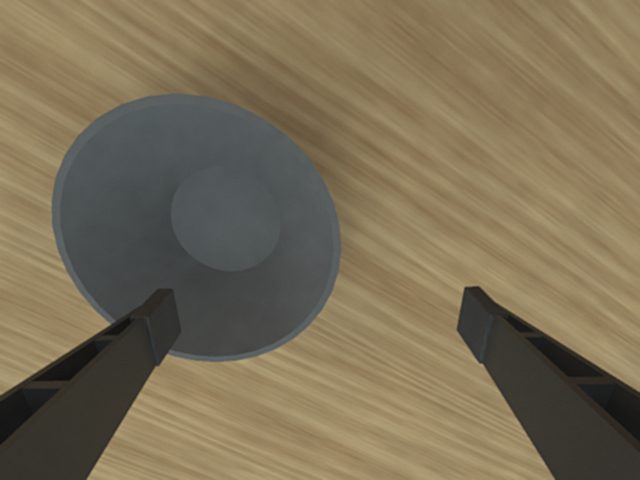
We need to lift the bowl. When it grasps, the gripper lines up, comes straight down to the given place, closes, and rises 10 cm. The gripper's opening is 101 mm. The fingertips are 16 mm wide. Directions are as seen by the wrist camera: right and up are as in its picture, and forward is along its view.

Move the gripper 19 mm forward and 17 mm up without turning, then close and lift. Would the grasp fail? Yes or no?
Yes

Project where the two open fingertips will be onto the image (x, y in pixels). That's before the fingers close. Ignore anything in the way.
(198, 260) and (438, 258)

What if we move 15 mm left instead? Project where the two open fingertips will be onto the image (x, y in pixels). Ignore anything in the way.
(135, 310) and (417, 308)

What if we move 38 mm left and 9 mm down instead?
(70, 334) and (352, 332)
